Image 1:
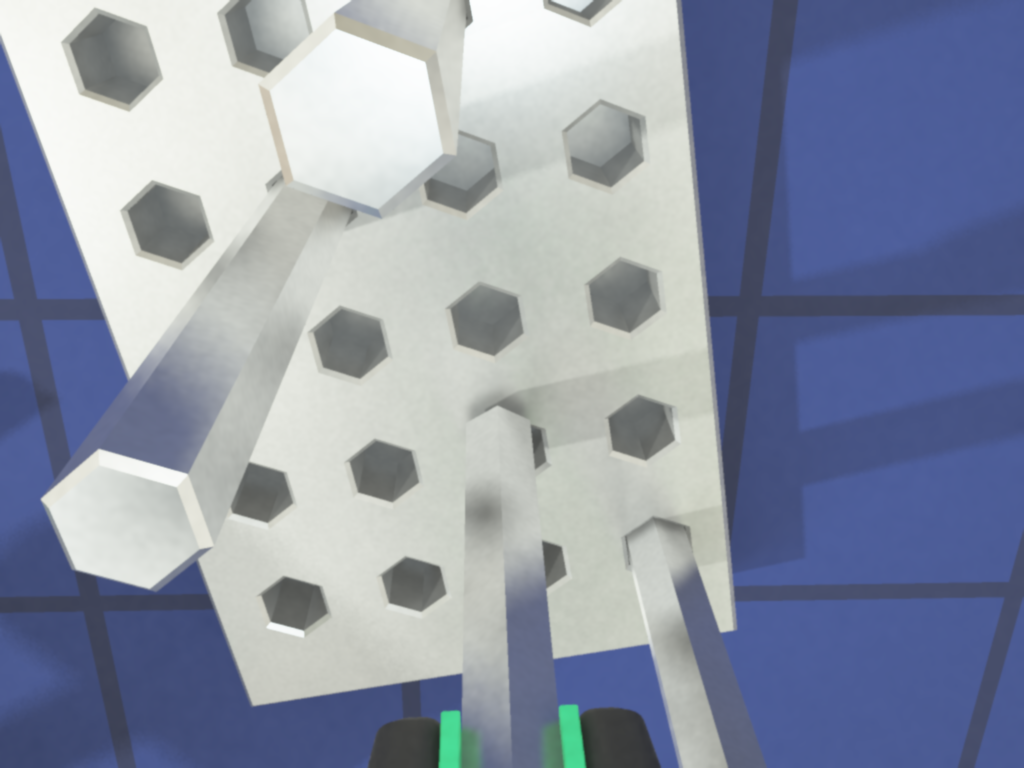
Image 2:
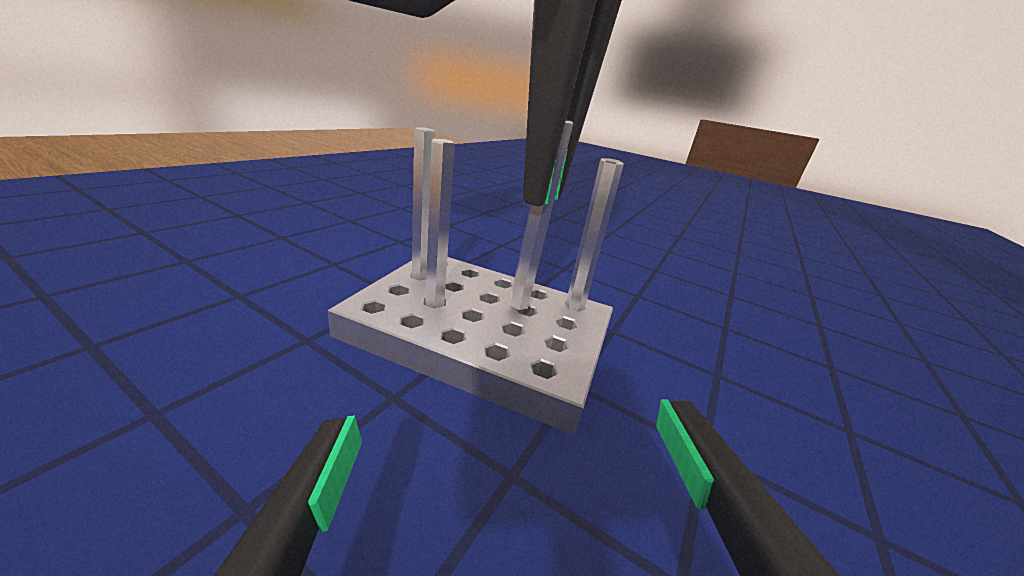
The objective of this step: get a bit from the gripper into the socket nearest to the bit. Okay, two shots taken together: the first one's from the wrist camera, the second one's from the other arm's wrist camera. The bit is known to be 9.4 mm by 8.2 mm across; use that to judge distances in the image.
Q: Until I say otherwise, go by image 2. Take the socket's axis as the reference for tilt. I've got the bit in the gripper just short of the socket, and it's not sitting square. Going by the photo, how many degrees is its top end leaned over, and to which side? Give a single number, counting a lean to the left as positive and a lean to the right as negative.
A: -3°

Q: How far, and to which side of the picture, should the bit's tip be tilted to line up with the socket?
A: 3° to the right

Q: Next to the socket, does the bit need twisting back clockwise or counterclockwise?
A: counterclockwise

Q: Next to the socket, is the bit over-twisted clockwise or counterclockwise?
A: clockwise

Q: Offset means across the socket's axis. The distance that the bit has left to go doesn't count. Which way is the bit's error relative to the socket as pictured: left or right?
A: Left
